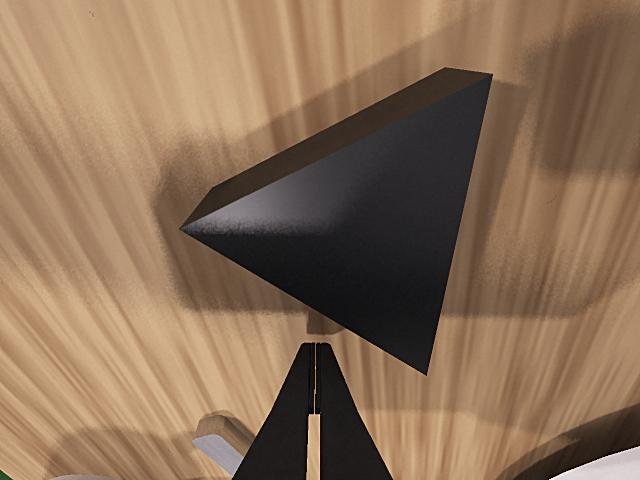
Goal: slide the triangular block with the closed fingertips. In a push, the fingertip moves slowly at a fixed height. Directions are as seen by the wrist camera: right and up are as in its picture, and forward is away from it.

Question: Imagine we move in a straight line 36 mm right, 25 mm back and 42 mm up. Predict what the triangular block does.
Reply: It slides, and turns counterclockwise by about 45° (seen from above).

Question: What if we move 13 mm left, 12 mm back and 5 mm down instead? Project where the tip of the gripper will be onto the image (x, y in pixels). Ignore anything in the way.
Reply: (277, 371)

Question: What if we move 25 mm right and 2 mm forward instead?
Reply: (379, 343)

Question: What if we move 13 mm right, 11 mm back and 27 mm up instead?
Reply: (352, 279)
